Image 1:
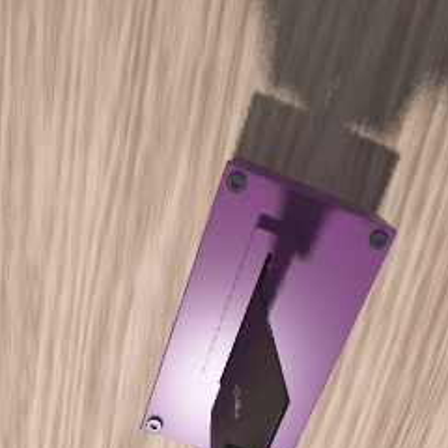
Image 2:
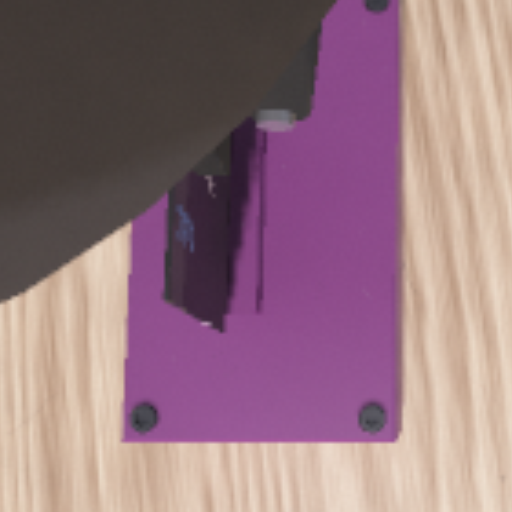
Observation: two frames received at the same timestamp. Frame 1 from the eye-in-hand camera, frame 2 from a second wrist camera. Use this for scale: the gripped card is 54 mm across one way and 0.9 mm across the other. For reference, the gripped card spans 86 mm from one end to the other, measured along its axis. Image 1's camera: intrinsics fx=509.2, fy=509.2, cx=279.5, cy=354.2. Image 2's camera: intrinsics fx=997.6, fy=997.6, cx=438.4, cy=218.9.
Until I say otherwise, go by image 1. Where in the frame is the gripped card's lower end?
(234, 351)

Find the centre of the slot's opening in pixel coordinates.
(244, 322)

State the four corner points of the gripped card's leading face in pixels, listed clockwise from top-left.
(256, 289), (259, 289), (214, 408), (212, 407)

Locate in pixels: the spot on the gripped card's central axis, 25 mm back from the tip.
(236, 380)

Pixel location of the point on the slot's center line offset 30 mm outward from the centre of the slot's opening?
(237, 353)

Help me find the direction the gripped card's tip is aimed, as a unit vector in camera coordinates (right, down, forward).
[-0.11, -0.40, 0.91]

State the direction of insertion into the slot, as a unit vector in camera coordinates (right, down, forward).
[0.01, -0.39, 0.92]

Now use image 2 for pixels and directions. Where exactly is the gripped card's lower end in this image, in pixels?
(227, 218)

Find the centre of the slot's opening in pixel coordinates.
(227, 169)

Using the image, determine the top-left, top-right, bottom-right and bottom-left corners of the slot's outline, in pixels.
(226, 60), (234, 60), (227, 281), (220, 281)

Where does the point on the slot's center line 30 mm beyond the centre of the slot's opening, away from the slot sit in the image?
(197, 141)

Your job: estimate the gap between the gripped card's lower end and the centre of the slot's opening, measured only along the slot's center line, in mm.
1

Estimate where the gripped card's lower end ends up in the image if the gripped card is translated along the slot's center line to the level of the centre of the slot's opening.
(227, 218)

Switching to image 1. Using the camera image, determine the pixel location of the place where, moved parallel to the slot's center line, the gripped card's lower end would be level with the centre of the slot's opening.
(234, 350)

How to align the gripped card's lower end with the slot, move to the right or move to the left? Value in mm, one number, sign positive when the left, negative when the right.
-1

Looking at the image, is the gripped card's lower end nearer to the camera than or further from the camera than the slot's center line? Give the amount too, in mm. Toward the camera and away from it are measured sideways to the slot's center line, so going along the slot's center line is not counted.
12 mm further

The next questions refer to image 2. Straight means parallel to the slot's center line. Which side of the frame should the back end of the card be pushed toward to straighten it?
Left

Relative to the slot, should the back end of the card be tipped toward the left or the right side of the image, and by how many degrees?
Toward the left side, 7 degrees
